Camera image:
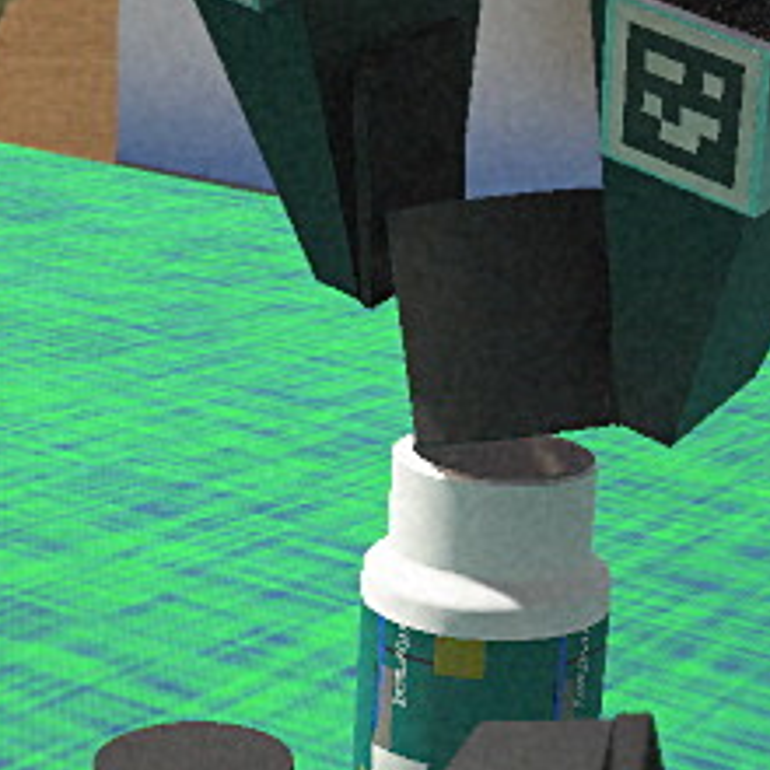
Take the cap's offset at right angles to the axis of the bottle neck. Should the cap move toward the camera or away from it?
away
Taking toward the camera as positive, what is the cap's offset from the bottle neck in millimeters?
3.7 mm
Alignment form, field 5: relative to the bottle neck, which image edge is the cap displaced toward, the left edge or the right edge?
Right edge
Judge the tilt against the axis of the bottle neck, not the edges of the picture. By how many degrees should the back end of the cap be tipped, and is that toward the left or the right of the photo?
11°, toward the right.
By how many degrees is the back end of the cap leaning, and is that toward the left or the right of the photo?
11°, toward the left.
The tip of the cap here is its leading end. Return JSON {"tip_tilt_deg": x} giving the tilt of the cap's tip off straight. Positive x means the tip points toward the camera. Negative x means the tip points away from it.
{"tip_tilt_deg": 13}
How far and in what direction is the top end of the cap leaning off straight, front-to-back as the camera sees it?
13° away from the camera
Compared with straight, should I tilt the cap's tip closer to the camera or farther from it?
Farther from the camera.
